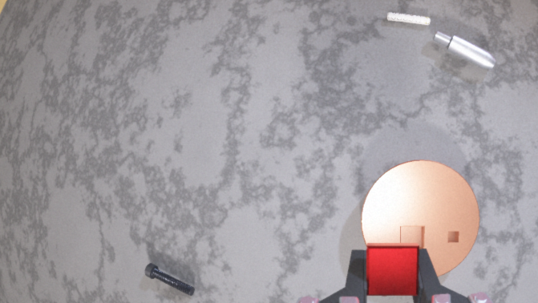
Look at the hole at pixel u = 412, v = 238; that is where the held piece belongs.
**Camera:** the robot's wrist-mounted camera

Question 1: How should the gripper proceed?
Swing the held piece's back end 3 degrees right, pivoting on its tip. Shift the held piece 19.1 mm right and 0.8 mm up in the image. Then guide it straight in.

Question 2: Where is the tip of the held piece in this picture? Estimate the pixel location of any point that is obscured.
[390, 257]

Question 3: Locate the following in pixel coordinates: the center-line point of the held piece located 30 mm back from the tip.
[392, 271]

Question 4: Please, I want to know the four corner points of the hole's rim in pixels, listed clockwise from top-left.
[400, 226], [423, 226], [423, 249], [400, 249]

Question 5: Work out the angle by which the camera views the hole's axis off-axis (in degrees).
12 degrees

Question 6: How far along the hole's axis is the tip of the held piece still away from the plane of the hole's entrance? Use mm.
Hard to tell when looking along the axis: probably 42 to 65 mm. A side view would help.

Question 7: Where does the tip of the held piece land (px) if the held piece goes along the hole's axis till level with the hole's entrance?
[383, 239]

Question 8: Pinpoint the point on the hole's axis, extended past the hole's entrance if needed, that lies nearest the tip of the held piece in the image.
[429, 254]

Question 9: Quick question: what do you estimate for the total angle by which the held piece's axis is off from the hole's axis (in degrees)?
3 degrees
